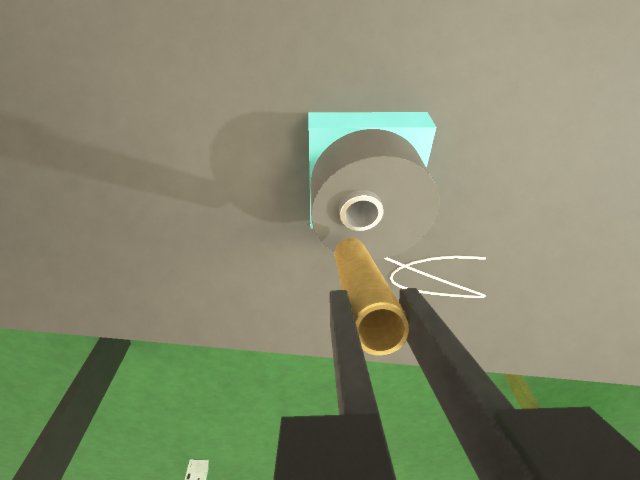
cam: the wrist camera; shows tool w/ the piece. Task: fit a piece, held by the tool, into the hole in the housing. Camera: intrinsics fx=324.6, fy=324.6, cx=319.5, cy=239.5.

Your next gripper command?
Tilt the piece's tail end 5° left and 27° away from the camera, pivoting on its tip. Move the piece 10.4 mm right and 18.4 mm toward the camera. Then slide it straight in.

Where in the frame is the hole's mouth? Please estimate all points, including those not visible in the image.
(361,214)

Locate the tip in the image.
(350,253)

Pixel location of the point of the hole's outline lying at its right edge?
(378,211)

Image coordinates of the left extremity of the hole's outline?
(345,217)

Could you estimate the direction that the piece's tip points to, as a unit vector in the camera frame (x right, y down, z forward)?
[-0.02, -0.23, 0.97]

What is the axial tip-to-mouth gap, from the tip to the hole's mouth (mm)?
10.8

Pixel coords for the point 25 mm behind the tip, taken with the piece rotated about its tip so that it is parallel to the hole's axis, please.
(355,285)

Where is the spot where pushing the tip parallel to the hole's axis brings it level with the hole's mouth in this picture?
(348,241)
